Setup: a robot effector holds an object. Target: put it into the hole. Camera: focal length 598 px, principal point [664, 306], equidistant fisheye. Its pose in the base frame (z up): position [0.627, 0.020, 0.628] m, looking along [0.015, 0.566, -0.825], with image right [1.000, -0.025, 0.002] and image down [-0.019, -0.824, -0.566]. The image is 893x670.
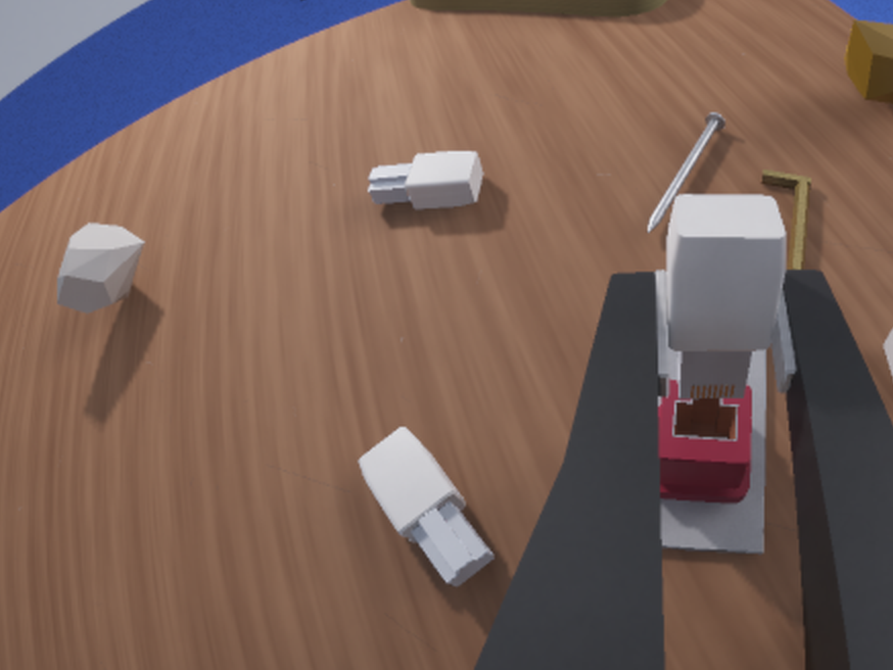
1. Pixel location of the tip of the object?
[709, 385]
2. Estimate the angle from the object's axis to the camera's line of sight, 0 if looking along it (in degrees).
40 degrees
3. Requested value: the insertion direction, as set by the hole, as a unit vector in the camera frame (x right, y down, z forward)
[0.00, 0.57, 0.82]
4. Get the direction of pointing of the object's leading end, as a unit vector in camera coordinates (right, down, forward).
[-0.02, 0.73, 0.68]
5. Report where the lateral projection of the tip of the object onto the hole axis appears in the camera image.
[710, 388]
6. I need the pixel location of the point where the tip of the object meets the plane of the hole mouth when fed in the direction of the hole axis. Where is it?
[704, 417]
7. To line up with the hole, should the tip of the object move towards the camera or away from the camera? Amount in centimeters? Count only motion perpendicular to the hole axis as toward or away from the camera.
towards, 0.1 cm
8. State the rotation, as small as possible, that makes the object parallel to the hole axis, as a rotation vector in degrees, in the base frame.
[12, -1, 0]
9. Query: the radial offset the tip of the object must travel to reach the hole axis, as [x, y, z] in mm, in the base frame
[0.1, -0.7, 0.0]
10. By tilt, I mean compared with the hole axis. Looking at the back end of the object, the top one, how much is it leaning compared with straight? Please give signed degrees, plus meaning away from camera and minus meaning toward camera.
+12°
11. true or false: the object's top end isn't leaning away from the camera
false
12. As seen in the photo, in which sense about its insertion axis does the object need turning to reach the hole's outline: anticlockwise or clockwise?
clockwise
